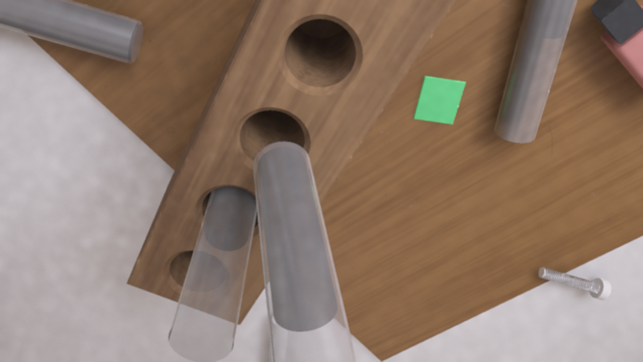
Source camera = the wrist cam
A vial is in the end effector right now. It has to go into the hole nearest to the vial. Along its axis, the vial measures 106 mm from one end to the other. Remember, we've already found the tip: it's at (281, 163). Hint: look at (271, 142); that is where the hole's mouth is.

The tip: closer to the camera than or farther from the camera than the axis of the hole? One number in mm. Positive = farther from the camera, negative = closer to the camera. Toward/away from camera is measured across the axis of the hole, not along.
0.4

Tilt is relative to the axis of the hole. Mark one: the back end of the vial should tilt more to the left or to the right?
left

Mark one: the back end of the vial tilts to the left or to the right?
right

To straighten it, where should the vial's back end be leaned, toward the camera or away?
It should be leaned toward the camera.

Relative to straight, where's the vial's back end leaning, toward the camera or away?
It's leaning away from the camera.

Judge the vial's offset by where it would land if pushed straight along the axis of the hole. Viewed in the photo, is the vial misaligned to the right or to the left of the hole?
Right

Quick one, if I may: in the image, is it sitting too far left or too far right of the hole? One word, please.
right

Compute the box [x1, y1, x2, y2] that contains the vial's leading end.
[255, 142, 306, 183]

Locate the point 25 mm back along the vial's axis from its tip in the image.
(290, 215)

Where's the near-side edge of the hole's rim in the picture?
(275, 113)

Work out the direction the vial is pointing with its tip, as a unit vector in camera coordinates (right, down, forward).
[-0.15, -0.62, 0.77]

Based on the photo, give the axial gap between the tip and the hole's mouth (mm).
11.4

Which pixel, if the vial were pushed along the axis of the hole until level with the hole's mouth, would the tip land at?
(283, 145)

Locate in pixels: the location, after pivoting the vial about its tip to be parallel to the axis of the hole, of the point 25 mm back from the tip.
(275, 210)
